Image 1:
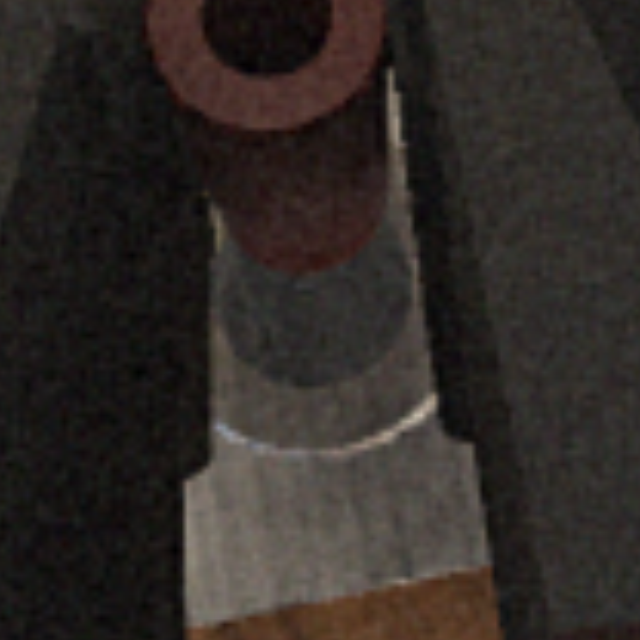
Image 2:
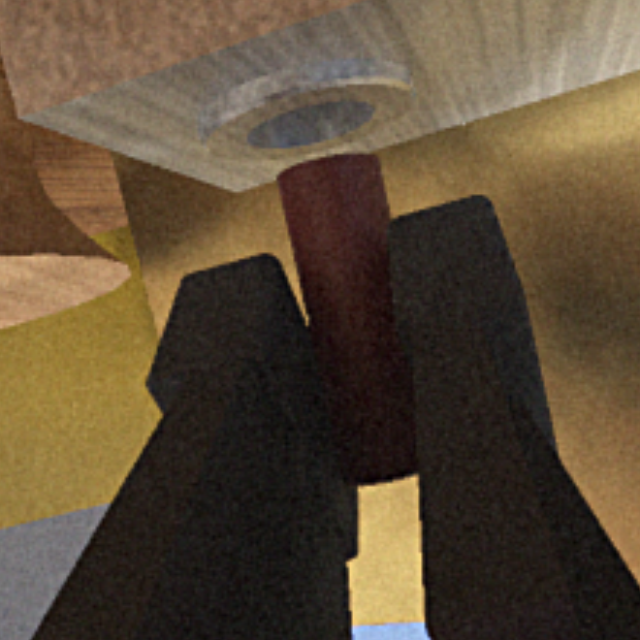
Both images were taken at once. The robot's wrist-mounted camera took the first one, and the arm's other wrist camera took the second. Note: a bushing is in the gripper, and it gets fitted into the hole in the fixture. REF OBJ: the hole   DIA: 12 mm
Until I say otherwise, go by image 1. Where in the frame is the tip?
(302, 187)
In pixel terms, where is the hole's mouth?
(311, 284)
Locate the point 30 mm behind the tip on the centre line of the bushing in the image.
(267, 19)
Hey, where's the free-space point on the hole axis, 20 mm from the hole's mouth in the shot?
(276, 208)
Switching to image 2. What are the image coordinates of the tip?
(327, 169)
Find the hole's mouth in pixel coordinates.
(311, 126)
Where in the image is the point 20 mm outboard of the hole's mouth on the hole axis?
(366, 338)
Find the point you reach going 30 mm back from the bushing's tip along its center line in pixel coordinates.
(392, 467)
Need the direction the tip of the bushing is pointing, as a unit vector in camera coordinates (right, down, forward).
[-0.21, -0.98, 0.00]
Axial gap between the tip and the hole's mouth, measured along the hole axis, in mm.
3.0 mm
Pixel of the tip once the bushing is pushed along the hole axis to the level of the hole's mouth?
(320, 139)
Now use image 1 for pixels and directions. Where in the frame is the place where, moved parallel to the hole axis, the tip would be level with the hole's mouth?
(306, 198)
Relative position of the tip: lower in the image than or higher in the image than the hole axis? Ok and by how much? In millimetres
Higher, 5.2 mm
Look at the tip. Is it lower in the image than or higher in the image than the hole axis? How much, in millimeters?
Higher, 5.2 mm
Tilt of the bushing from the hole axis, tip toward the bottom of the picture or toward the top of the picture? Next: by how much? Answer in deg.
Up, 0.4°
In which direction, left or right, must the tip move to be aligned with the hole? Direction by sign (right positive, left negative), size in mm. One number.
0.3
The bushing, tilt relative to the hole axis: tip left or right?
Left
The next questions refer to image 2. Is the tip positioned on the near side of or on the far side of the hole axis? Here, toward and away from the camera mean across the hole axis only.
Far side
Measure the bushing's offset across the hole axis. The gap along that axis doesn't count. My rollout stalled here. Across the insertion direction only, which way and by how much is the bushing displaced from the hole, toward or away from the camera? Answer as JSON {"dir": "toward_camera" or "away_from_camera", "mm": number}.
{"dir": "away_from_camera", "mm": 5.2}
